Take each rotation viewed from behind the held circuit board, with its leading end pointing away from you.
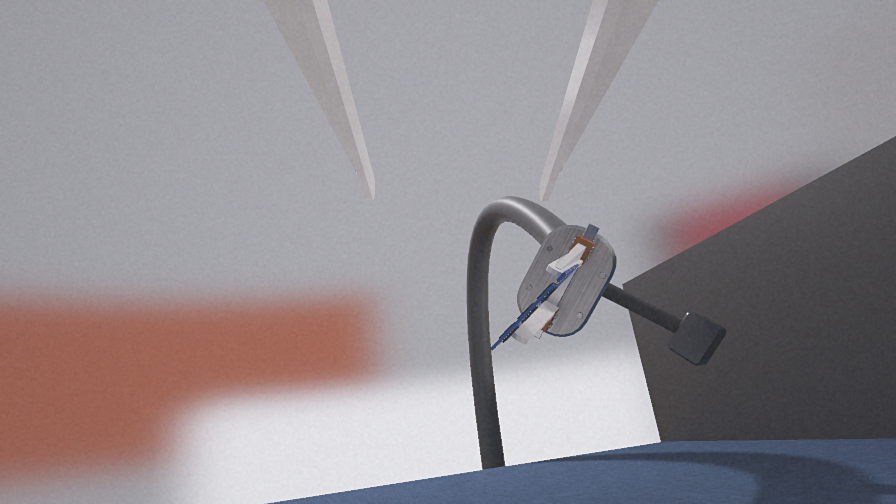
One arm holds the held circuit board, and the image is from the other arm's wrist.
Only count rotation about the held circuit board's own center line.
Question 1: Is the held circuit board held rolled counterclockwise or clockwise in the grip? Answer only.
counterclockwise

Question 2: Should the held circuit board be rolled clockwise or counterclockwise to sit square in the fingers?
clockwise
